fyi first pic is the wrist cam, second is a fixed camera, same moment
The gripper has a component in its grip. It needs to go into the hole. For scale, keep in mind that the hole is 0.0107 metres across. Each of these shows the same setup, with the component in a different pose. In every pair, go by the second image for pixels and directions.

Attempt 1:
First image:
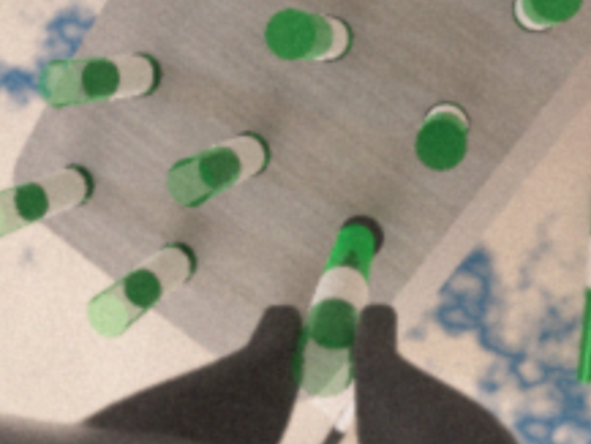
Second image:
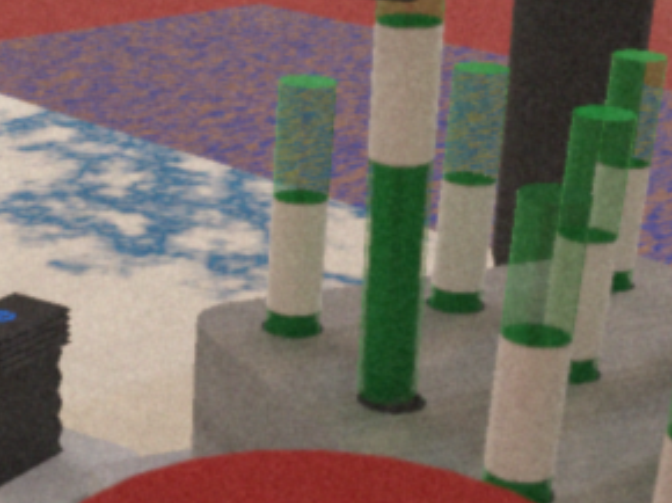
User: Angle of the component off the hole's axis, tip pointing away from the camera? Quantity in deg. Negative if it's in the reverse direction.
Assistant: +4
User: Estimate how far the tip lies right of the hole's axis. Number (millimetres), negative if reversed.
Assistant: -0.8
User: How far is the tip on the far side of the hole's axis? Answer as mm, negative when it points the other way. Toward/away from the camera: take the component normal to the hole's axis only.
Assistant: +1.8
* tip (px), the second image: x=387, y=392
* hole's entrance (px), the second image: x=391, y=400

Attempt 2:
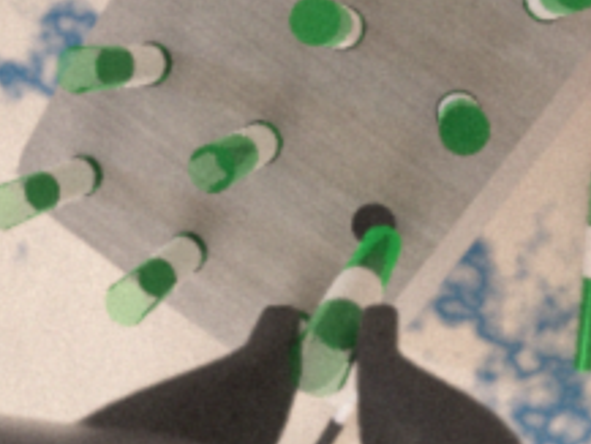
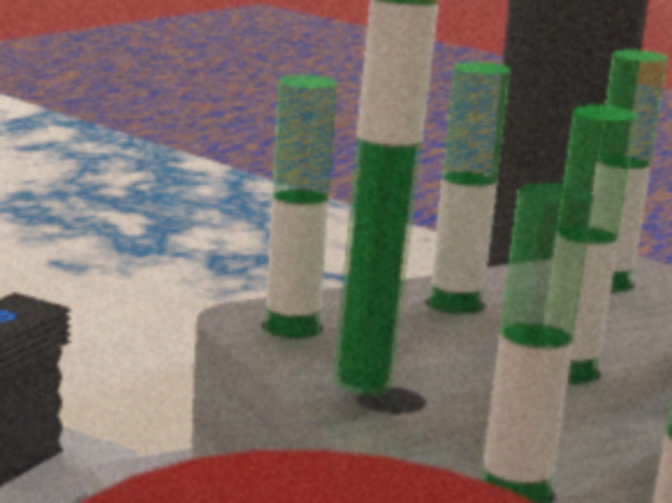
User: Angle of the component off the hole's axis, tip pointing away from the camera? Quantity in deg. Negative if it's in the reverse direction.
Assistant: -3
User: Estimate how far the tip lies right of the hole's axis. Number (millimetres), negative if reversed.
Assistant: -4.6
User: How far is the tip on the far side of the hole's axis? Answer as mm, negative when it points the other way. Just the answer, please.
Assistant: -0.8
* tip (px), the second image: x=362, y=385
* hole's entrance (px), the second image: x=391, y=400

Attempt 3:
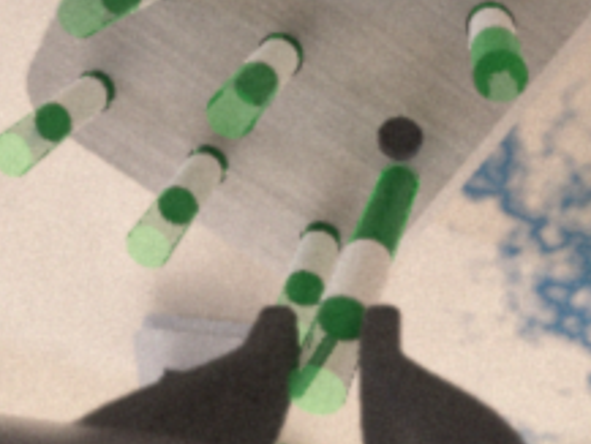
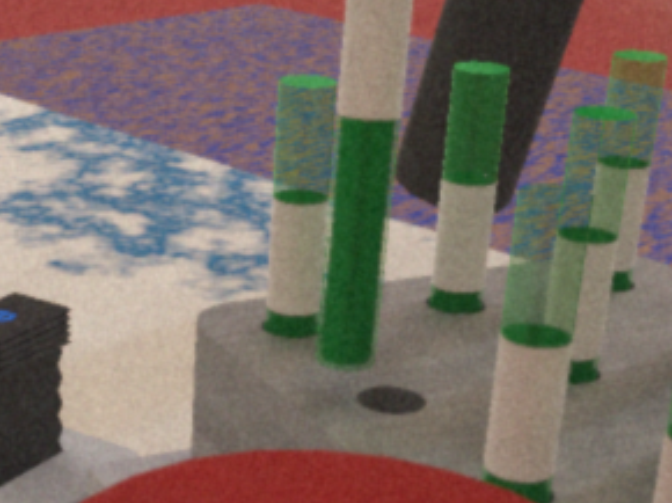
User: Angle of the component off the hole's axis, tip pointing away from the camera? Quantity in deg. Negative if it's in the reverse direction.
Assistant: -6
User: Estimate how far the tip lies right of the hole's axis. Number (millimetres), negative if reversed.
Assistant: -7.6
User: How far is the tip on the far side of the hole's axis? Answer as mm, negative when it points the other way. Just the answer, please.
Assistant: +2.7
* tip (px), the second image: x=344, y=363
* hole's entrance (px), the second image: x=391, y=400
